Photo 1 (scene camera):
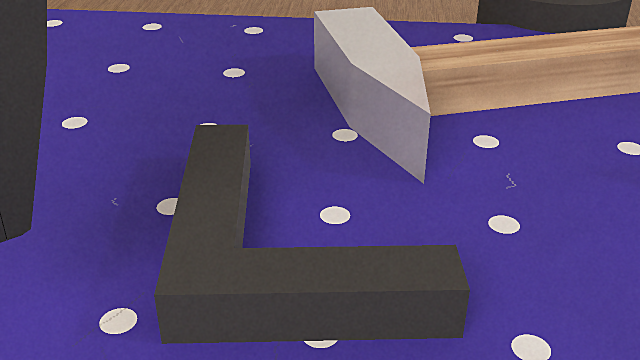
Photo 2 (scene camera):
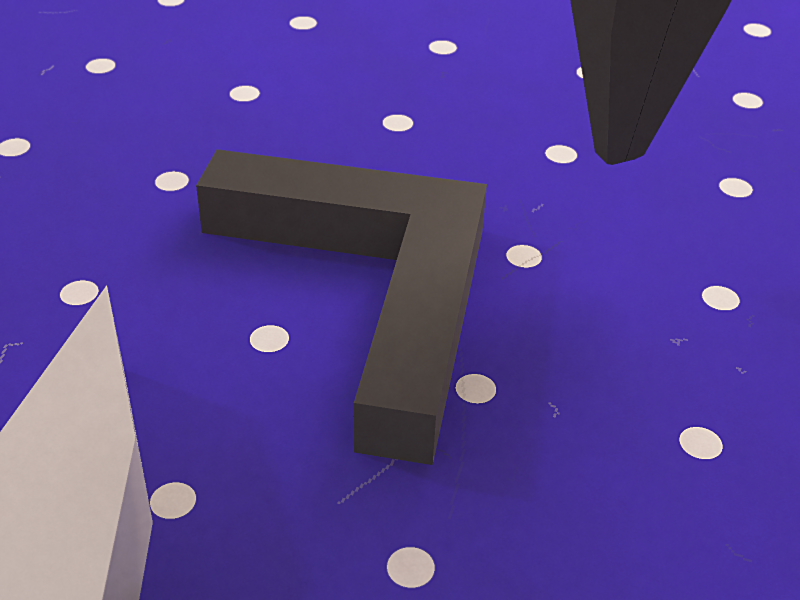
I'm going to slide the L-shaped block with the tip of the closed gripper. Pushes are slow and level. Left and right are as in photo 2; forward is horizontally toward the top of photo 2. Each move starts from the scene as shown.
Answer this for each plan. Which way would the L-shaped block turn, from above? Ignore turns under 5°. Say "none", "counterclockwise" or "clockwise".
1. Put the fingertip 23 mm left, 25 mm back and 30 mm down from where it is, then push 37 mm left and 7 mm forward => none
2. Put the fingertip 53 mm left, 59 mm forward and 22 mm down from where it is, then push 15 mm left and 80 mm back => none
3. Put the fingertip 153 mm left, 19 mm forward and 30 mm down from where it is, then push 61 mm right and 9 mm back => clockwise
